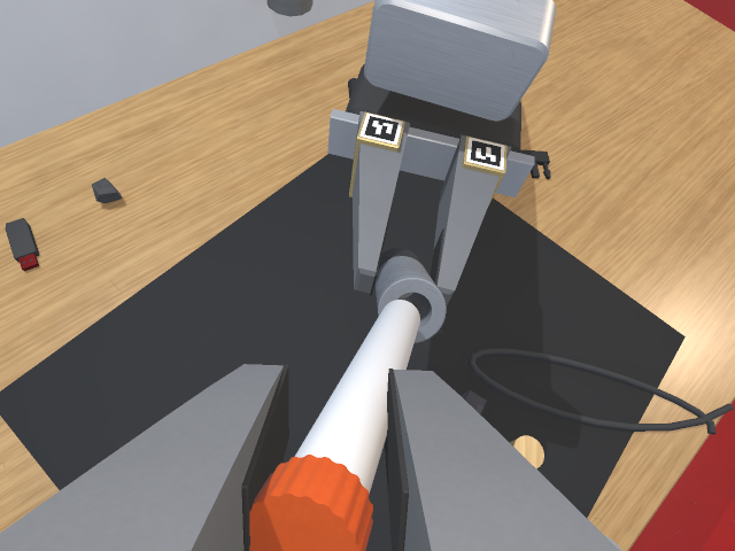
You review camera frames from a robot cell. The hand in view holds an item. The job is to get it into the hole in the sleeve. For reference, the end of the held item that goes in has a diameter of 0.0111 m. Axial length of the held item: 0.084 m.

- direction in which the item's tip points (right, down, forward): [0.20, -0.21, 0.96]
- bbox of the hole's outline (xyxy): [392, 292, 431, 330]
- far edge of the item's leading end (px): (405, 334)
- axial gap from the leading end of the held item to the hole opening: 5.2 mm
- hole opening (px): (412, 311)
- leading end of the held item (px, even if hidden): (400, 317)

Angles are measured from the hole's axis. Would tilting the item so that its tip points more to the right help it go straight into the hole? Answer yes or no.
no

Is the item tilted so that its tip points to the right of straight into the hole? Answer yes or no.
yes

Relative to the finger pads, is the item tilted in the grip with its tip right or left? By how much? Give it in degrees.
right, 12 degrees
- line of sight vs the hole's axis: 17 degrees
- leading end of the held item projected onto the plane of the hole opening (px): (399, 312)
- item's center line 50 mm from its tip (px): (364, 400)
